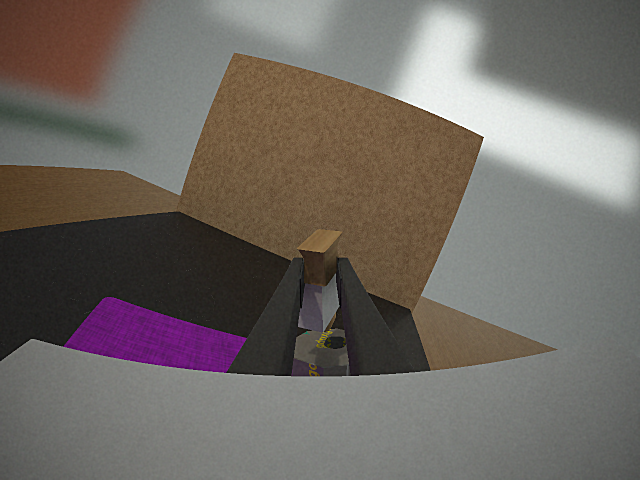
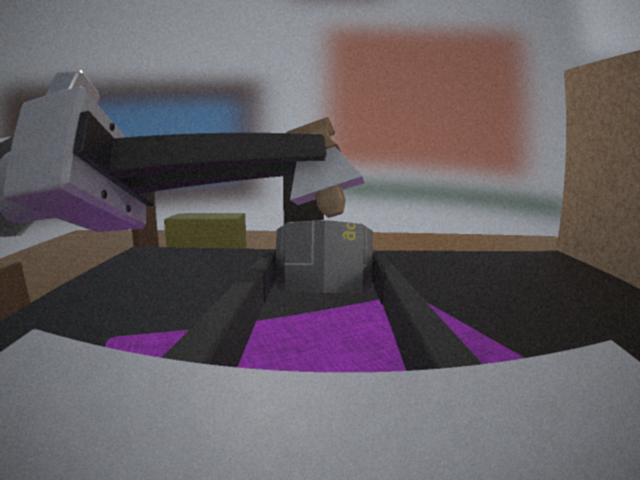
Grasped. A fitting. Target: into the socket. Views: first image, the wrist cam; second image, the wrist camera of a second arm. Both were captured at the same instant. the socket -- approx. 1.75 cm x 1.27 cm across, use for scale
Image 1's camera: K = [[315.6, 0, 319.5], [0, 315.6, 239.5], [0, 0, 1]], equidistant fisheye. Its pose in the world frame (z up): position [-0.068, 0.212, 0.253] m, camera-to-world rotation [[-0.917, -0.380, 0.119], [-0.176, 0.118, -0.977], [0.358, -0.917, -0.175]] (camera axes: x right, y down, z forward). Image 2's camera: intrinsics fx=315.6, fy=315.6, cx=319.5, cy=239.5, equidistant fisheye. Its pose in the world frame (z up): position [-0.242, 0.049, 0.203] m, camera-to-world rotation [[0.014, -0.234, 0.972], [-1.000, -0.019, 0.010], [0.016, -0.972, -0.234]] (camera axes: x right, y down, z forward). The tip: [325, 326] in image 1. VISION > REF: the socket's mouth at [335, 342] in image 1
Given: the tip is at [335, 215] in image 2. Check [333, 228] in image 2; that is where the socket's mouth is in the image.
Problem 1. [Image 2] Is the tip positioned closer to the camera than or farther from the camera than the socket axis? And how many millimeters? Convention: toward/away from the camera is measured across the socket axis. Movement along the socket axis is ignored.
farther, 6 mm

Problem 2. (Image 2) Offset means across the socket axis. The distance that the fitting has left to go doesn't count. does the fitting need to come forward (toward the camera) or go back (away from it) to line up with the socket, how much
forward, 6 mm

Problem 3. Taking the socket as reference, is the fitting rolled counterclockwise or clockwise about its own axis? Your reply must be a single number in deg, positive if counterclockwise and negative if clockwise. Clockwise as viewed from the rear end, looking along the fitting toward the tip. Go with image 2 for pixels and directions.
-12

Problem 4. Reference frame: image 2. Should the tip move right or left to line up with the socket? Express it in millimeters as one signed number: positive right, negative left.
-1

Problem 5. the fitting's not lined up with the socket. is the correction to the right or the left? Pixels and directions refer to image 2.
to the left

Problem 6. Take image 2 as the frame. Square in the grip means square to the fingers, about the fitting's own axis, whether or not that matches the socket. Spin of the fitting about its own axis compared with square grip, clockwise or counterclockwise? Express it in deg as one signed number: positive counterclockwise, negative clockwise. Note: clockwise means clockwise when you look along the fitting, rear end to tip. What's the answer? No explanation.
-22
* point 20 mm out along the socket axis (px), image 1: [335, 310]
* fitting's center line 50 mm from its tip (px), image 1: [321, 249]
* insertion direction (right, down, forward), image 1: [0.00, 0.99, 0.12]
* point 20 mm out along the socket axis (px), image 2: [333, 192]
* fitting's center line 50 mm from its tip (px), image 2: [311, 136]
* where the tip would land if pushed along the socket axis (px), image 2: [335, 230]
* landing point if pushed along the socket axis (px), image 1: [325, 340]

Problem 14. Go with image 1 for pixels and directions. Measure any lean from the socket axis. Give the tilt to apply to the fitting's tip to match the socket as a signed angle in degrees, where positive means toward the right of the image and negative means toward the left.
-2°

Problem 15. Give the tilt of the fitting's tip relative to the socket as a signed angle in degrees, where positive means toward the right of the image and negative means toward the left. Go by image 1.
+2°
